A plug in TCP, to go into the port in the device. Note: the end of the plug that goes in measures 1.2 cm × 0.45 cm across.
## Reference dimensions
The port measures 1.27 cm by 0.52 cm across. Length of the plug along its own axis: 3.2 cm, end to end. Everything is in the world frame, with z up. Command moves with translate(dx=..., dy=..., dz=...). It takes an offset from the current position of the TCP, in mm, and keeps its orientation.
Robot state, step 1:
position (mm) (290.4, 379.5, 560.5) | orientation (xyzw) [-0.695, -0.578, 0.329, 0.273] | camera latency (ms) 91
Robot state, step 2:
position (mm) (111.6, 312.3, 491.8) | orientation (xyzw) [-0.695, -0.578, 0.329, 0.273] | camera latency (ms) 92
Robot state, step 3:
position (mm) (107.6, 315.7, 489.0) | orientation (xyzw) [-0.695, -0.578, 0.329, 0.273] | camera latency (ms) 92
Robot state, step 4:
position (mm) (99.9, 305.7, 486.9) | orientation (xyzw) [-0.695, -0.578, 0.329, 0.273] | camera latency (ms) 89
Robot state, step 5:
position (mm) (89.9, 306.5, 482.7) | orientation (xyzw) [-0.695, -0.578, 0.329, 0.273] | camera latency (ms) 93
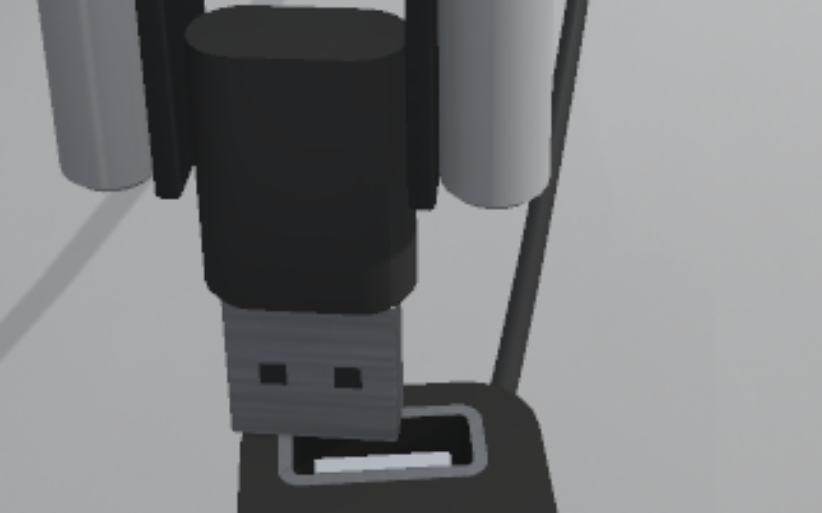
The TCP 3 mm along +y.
translate(dx=0.0, dy=3.0, dz=0.0)
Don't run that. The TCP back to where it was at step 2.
translate(dx=21.7, dy=5.8, dz=9.1)
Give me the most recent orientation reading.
[-0.695, -0.578, 0.329, 0.273]
